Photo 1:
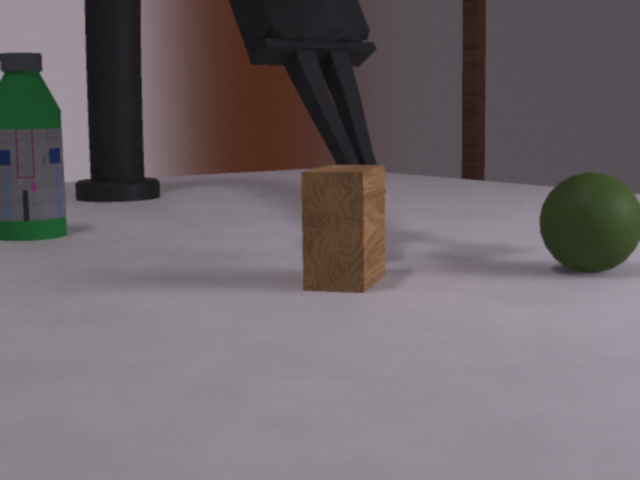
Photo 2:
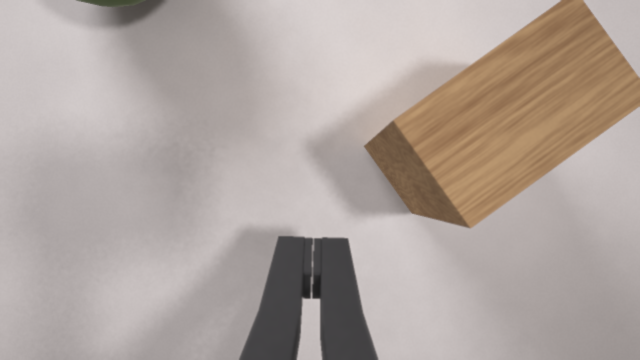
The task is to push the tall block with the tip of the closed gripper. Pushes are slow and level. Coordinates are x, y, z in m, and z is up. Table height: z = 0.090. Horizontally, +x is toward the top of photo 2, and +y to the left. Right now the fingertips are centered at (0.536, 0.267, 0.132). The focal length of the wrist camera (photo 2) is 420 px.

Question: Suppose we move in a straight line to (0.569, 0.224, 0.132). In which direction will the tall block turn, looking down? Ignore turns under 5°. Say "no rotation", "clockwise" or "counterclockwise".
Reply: no rotation

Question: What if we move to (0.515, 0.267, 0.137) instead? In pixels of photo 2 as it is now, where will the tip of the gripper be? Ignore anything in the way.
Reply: (312, 327)

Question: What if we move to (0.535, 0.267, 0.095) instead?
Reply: (313, 237)

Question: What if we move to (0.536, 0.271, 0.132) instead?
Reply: (301, 249)

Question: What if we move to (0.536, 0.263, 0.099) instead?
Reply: (324, 237)
